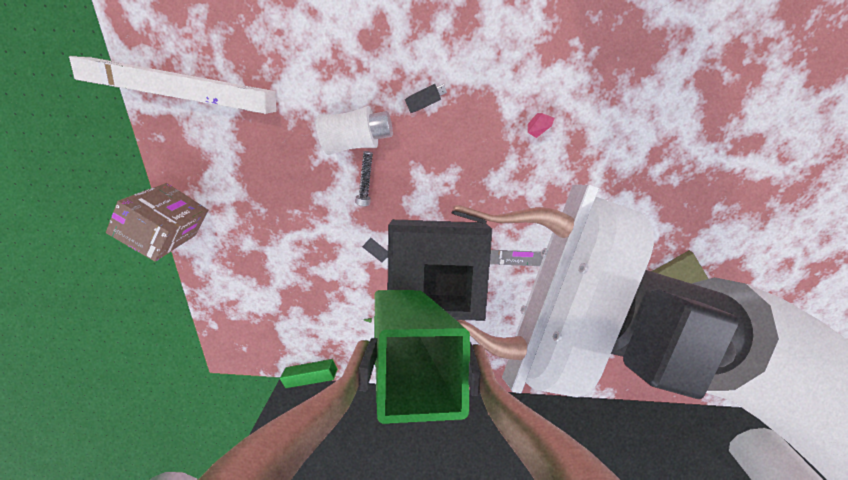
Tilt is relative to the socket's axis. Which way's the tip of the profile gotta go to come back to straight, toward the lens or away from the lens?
Toward
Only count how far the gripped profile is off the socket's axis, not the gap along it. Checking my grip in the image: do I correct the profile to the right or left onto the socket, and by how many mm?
Right, 20.2 mm
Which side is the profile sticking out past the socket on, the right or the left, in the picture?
left
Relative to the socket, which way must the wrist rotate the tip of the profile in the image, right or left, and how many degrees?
Right, 9 degrees
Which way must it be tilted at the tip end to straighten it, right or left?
right
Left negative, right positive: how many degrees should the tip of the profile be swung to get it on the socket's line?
9°
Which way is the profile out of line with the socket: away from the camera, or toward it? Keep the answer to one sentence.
It is out of line away from the camera.
